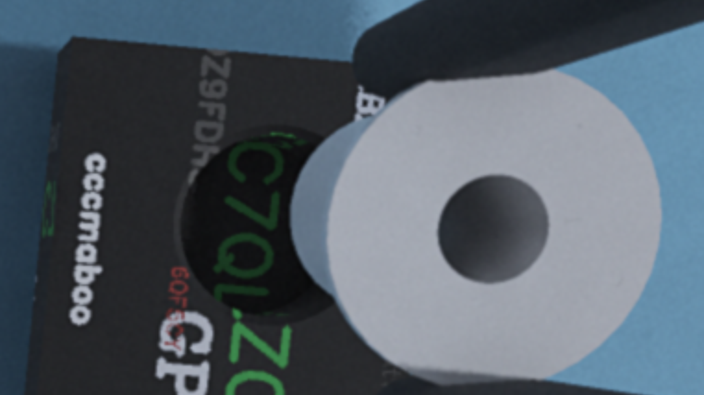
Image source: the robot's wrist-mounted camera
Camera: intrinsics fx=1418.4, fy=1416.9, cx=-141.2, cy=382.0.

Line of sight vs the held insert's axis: 18°

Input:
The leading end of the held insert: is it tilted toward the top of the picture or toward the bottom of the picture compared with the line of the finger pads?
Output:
Up
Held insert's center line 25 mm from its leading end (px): (473, 226)
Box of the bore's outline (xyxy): [182, 133, 364, 316]
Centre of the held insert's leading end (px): (390, 212)

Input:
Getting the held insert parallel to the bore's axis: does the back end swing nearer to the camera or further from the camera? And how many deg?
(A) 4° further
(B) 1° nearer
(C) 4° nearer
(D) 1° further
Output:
A

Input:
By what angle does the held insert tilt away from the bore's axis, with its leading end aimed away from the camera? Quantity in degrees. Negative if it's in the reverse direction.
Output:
4
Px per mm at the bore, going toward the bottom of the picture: 7.7
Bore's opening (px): (273, 225)
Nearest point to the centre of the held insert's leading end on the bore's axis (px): (336, 217)
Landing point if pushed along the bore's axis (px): (321, 221)
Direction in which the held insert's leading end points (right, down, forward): [0.05, -0.17, 0.98]
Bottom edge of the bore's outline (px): (283, 315)

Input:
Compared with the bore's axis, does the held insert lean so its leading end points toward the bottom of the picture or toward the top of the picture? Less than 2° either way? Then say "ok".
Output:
Up
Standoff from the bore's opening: 24.2 mm

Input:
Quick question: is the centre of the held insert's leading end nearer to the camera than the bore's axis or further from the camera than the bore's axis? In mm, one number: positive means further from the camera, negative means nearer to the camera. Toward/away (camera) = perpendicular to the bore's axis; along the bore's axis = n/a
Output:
6.2

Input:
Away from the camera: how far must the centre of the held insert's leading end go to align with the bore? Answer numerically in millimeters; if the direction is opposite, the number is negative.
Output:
-6.2
